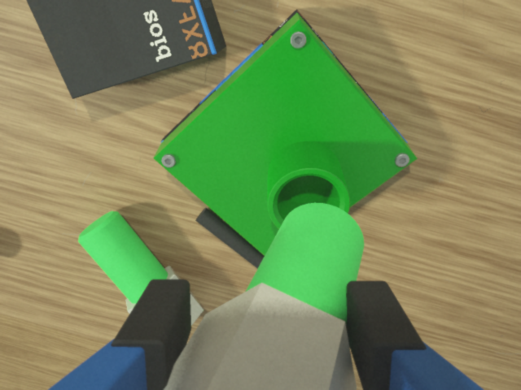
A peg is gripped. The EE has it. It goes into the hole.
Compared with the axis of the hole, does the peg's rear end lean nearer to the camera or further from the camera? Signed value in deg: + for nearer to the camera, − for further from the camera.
4
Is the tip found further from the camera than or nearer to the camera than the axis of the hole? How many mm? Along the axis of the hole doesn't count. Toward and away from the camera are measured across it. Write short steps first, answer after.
Tip at (322, 236), hole at (308, 205)
Gap along the axis ≈ 47.8 mm
Pushed straight in, it lands at (310, 168)
Its miss has a component of 35.9 px nearer to the camera
Scale that way ≈ 2.13 px/mm
Offset = 35.9 / 2.13 = 16.9 mm
Final answer: 16.9 mm nearer
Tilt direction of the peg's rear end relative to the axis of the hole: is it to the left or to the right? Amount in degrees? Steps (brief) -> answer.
Tip at (322, 236)
50 mm back along its center line: (276, 356)
If it were straight, that would be at (346, 368)
The difference has a component of 66.8 px to the left
At about 4.59 px/mm, that's 66.8 / 4.59 = 14.6 mm
Its rear end leans asin(14.6 / 50) = 17° that way, so its tip points to the right
Final answer: 17 degrees left
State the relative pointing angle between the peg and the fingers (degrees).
23
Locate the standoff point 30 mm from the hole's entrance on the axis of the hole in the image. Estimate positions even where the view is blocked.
(314, 247)
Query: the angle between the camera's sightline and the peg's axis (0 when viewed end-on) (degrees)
34
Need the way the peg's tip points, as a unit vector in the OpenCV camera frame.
[0.32, -0.45, 0.83]
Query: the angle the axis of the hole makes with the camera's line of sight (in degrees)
31
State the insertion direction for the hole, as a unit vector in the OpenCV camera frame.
[0.02, -0.49, 0.87]
